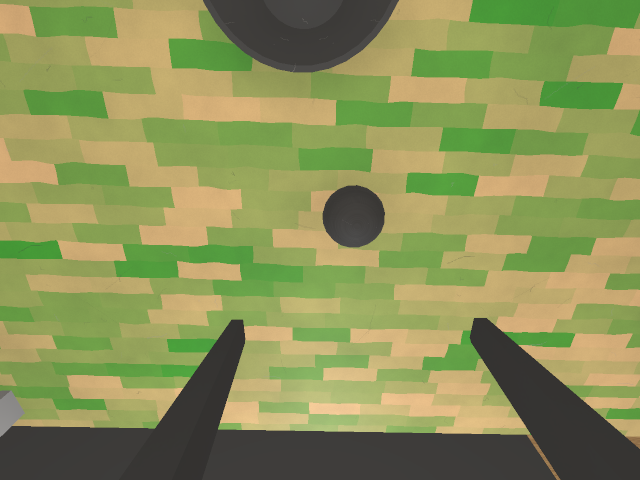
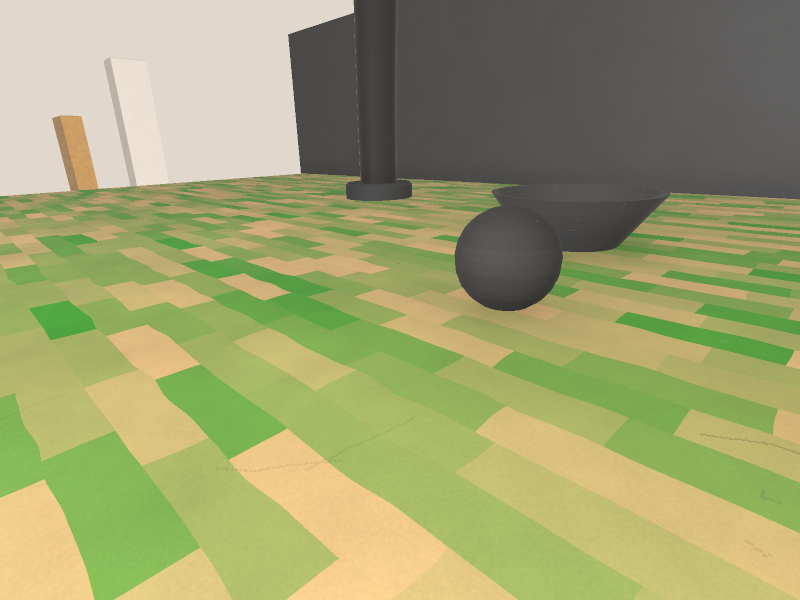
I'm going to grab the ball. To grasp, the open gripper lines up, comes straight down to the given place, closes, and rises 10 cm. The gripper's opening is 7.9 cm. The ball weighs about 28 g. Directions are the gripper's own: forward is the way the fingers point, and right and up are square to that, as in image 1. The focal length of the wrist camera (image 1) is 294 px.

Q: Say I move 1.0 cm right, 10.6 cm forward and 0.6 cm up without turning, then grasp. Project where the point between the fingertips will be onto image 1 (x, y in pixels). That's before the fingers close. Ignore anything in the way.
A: (353, 220)

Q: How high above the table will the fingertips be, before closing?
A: 3.8 cm

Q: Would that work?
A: No.

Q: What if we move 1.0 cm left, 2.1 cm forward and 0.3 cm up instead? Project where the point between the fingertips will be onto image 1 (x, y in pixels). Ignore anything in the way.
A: (328, 289)

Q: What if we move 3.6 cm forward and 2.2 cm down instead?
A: (347, 317)

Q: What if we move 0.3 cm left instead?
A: (348, 328)
